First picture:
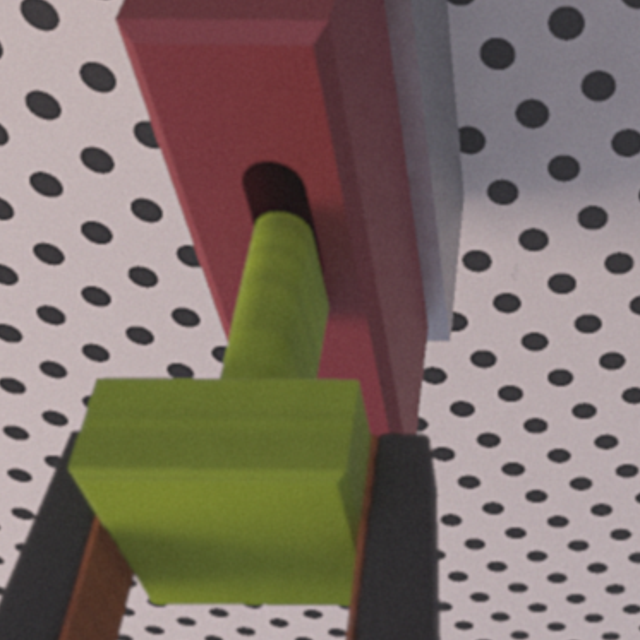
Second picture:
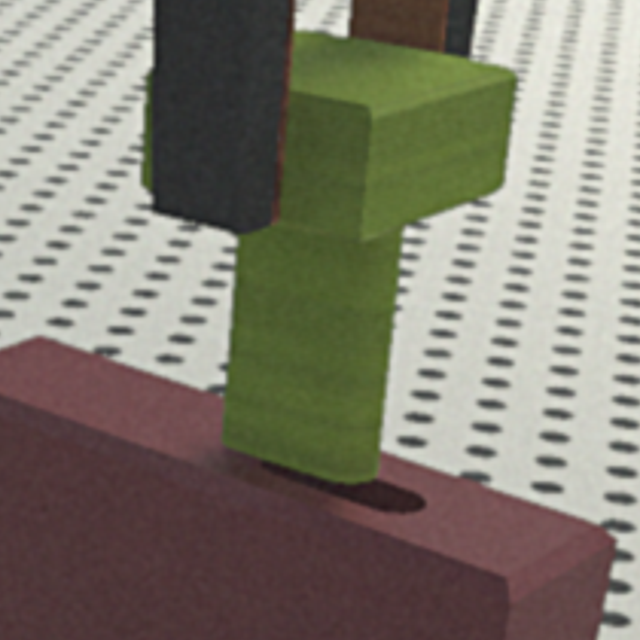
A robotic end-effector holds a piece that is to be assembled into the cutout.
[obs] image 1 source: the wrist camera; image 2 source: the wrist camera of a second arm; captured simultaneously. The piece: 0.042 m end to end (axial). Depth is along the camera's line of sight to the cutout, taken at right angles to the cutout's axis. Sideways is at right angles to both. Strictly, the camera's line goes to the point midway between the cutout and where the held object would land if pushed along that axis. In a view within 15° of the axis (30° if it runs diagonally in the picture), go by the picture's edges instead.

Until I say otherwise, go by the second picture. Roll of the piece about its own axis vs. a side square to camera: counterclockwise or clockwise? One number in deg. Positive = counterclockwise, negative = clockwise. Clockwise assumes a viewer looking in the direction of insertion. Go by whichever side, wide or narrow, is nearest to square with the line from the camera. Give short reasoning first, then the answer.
Across its tip, its midline runs from (228, 433) to (371, 478)
Square to the camera, that would run from (211, 449) to (386, 462)
So it's rolled about 33° clockwise
So: -33
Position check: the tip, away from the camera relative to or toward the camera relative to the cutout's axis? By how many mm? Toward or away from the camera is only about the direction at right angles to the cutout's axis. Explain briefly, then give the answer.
The second picture: tip at (298, 455), cutout at (343, 482)
The first picture: tip at (293, 270), cutout at (284, 227)
Let g be the gap along the axis, d the offset away from the second picture's camera, and s the offset to the right in the second picture
s ≈ -5.2 mm
In the second picture it looks 2.4 mm out along the axis: 0.92 g + 0.38 d = 2.4
In the first picture it looks 2.3 mm across the axis (right is positive): -0.61 d - 0.79 s = 2.3
Solving: g = 1.4 mm, d = 3.0 mm
So: Away, 3.0 mm
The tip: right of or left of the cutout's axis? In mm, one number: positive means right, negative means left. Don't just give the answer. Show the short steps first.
Tip at (298, 455), cutout at (343, 482)
Gap along the axis ≈ 1.4 mm
Pushed straight in, it lands at (297, 466)
Its miss has a component of 47.5 px left
Scale that way ≈ 9.19 px/mm
Offset = 47.5 / 9.19 = 5.2 mm
So: -5.2
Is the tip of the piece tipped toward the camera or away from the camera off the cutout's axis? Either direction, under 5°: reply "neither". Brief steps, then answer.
If it were straight, the piece would be seen about 68° from end-on
It's seen about 69° from end-on
Its back end leans 69 - 68 = 1° away from the camera, so its tip points toward the camera
So: neither
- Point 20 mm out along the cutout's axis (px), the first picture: (256, 342)
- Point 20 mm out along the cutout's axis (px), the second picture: (367, 306)
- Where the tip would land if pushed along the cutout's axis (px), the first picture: (294, 263)
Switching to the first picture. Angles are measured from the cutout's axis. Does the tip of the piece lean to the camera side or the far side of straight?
It leans to the camera side, by 2°.
